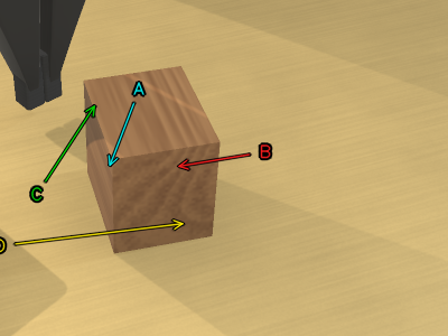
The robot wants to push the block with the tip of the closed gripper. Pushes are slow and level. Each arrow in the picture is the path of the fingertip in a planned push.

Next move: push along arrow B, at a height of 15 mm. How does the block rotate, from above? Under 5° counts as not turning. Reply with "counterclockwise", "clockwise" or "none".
none
